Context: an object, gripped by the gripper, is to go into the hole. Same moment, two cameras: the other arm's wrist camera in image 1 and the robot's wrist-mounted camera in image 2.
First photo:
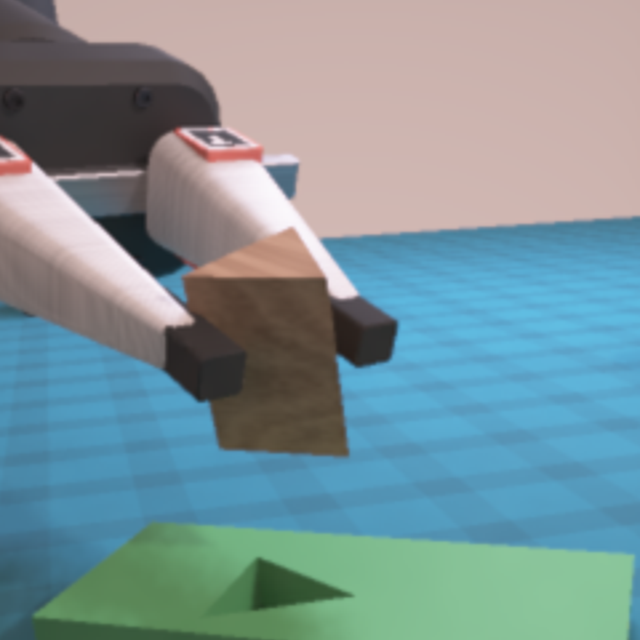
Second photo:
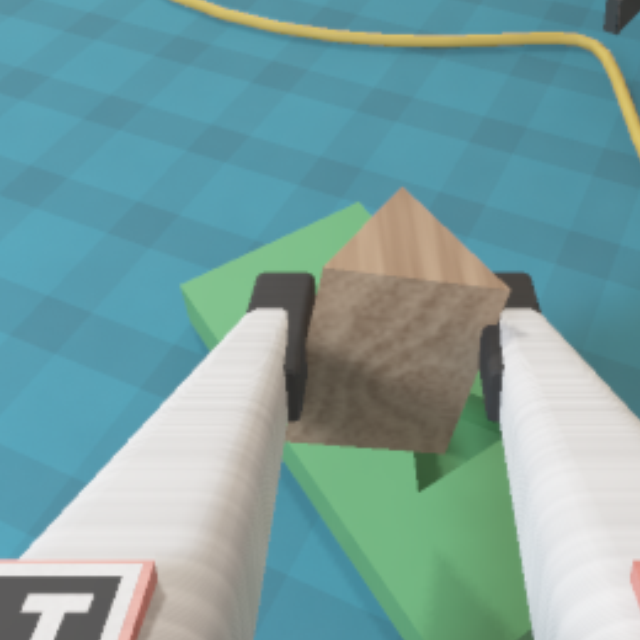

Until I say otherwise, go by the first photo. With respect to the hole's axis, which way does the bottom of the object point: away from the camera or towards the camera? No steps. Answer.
away

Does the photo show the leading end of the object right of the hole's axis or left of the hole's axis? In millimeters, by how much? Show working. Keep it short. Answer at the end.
Bottom at (295, 432), hole at (271, 588)
Gap along the axis ≈ 27.4 mm
Pushed straight in, it lands at (302, 546)
Its miss has a component of 33.6 px right
Scale that way ≈ 4.51 px/mm
Offset = 33.6 / 4.51 = 7.5 mm
Answer: right, 7.5 mm

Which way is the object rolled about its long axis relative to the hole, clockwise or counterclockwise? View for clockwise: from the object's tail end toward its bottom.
clockwise

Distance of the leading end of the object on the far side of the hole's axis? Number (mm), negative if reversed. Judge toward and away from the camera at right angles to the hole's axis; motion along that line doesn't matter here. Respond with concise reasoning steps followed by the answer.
The first photo: bottom at (295, 432), hole at (271, 588)
The second photo: bottom at (362, 411), hole at (452, 423)
Let g be the gap along the axis, d the offset away from the first photo's camera, and s the offset to the right in the first photo
s ≈ 7.4 mm
In the first photo it looks 34.3 mm out along the axis: 0.91 g + 0.41 d - 0.01 s = 34.3
In the second photo it looks 0.4 mm out along the axis: 0.53 g - 0.75 d + 0.39 s = 0.4
Solving: g = 27.5 mm, d = 22.8 mm
Answer: 22.8
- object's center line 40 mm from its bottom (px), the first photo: (267, 259)
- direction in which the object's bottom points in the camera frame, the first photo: [0.11, 0.78, 0.62]
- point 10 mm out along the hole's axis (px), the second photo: (454, 398)
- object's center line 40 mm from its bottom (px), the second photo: (412, 246)
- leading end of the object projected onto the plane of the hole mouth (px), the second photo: (366, 482)

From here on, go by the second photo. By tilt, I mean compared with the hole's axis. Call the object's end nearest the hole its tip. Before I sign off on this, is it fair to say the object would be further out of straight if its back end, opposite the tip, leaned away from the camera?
Yes

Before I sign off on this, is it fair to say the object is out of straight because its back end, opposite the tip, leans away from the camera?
Yes
